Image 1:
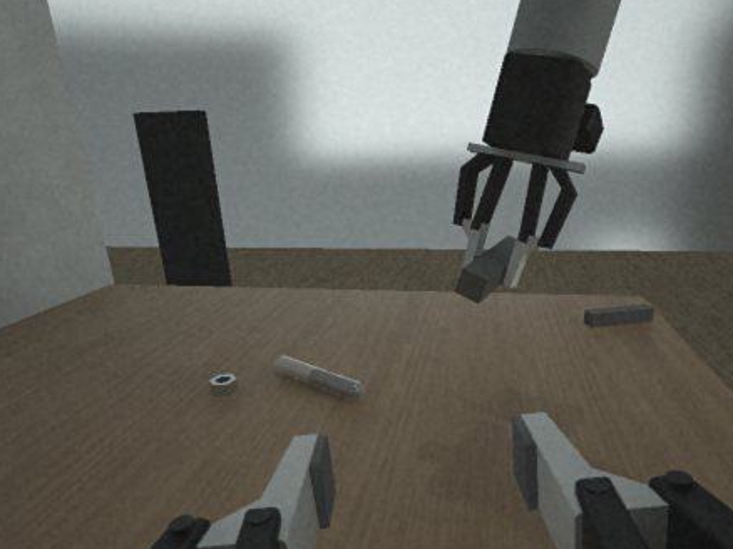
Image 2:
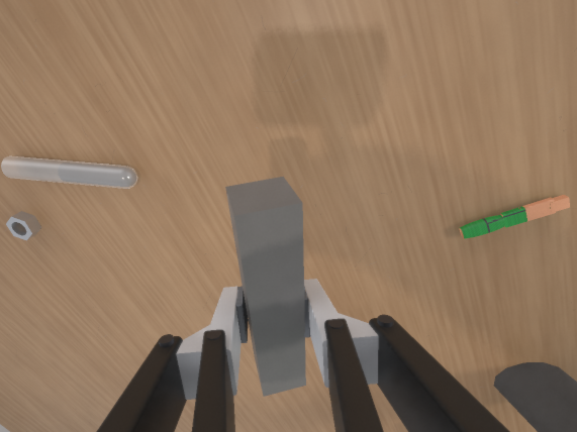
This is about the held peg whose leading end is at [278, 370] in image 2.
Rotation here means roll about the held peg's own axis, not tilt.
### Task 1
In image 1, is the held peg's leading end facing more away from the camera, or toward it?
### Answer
Toward

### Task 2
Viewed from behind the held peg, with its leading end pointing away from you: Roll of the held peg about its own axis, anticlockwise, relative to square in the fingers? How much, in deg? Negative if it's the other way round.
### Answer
10

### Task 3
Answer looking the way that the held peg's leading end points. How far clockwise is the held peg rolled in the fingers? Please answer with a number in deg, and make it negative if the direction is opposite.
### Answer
-10
